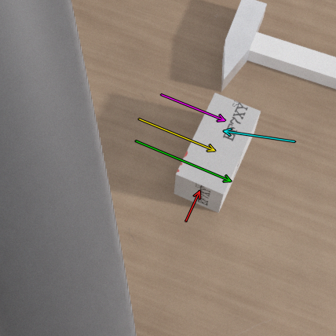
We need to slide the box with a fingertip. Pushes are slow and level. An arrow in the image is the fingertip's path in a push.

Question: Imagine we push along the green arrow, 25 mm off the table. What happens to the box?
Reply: It slides, and turns counterclockwise by about 55° (seen from above).
